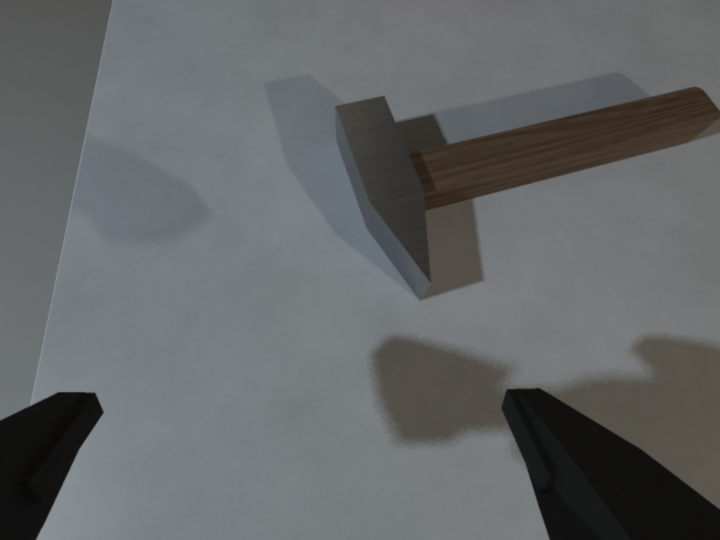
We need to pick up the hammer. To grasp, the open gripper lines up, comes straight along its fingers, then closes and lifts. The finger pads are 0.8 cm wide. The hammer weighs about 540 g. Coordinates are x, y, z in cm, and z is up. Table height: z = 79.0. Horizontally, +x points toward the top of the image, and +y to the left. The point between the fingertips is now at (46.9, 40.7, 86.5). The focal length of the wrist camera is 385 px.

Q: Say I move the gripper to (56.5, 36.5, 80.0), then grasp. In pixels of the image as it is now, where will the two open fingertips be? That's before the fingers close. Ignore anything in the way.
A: (301, 209) and (509, 211)

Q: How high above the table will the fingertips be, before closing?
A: 1.0 cm

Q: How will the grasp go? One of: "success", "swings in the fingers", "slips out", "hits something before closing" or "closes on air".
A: success

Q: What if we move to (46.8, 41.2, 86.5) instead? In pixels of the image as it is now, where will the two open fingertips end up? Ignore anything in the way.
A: (76, 408) and (482, 404)

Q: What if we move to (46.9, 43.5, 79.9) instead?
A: (123, 406) and (379, 403)

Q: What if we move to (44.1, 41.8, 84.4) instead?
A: (78, 507) and (449, 499)

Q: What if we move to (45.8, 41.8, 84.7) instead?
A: (88, 442) and (449, 437)

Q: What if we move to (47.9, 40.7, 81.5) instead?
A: (181, 380) and (452, 378)
